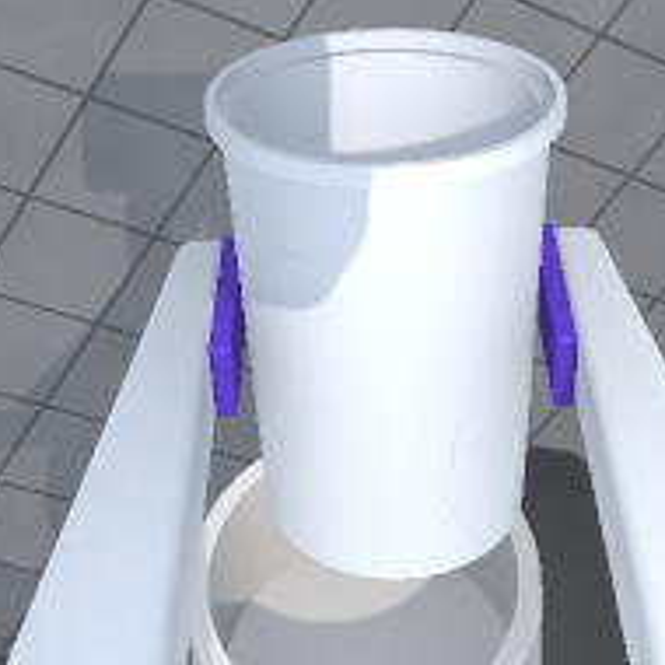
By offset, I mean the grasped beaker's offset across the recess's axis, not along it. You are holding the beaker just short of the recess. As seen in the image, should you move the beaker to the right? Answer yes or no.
No

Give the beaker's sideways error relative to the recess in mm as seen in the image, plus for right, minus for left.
+4.0 mm

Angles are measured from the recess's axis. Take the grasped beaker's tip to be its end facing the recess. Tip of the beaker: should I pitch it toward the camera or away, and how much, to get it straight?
Away, 13°

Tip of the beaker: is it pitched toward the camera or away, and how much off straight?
Toward, 13°

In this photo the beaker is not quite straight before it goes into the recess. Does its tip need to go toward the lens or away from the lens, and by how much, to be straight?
Away from the lens, 13°
